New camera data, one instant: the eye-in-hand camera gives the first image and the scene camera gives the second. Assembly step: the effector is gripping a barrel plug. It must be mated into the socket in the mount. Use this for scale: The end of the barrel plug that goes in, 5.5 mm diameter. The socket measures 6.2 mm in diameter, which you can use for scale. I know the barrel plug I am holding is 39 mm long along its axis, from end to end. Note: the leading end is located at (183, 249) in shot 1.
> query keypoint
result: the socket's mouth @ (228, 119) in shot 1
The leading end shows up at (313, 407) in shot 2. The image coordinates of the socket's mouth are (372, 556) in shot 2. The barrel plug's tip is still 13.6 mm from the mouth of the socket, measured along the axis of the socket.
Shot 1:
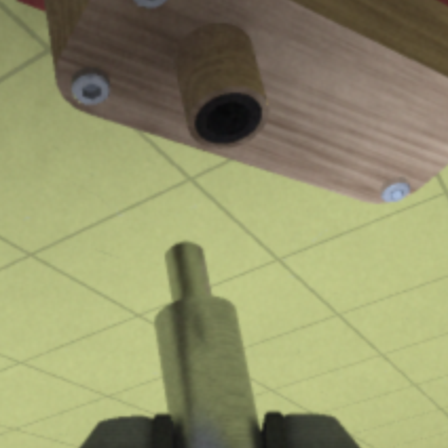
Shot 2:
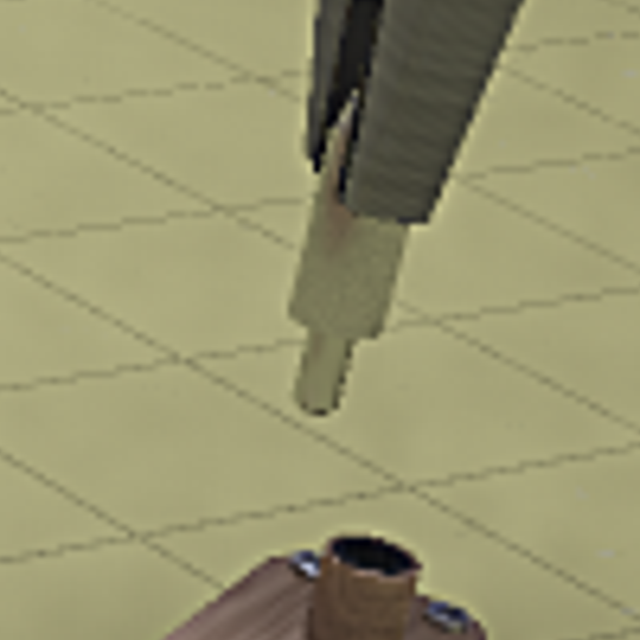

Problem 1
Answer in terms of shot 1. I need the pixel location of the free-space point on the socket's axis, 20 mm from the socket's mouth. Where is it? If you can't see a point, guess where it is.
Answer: (258, 242)
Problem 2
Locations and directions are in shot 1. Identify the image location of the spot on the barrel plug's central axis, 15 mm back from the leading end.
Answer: (200, 344)
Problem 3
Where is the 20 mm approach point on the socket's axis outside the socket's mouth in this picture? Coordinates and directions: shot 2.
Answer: (413, 398)
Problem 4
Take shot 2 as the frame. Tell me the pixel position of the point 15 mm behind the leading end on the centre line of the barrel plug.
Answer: (343, 287)
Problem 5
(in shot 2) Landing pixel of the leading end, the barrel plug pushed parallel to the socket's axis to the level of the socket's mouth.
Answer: (286, 513)
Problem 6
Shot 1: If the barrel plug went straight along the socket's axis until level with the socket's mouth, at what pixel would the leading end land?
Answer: (167, 170)
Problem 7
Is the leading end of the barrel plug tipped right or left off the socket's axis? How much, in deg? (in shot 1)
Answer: 1 deg right
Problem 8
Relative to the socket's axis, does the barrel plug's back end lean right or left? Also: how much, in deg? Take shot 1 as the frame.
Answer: 1 deg left
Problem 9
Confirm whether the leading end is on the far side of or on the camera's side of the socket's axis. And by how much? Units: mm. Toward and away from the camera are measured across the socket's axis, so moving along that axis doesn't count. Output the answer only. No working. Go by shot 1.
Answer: 7 mm to the far side
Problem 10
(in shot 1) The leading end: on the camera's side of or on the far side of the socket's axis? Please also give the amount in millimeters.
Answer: 7 mm to the far side
